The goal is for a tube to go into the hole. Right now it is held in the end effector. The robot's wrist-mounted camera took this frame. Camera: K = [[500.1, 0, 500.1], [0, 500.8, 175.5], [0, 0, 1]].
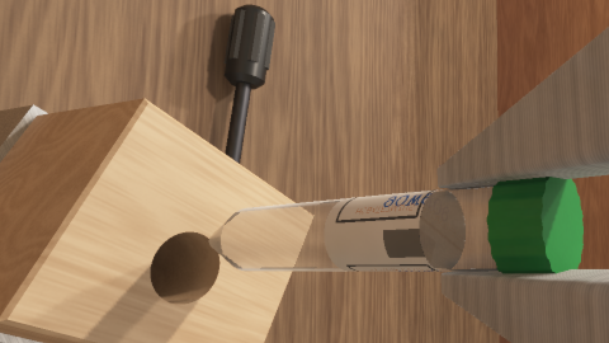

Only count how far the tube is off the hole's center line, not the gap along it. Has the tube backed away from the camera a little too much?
Yes
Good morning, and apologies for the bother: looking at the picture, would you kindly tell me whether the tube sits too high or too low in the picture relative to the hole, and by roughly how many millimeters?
Too high, by 7.9 mm
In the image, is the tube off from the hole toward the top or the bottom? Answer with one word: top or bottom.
top
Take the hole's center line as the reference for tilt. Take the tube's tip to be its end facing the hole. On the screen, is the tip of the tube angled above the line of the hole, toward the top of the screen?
No
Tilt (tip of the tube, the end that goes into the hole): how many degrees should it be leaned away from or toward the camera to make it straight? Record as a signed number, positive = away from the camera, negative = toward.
-4.9°
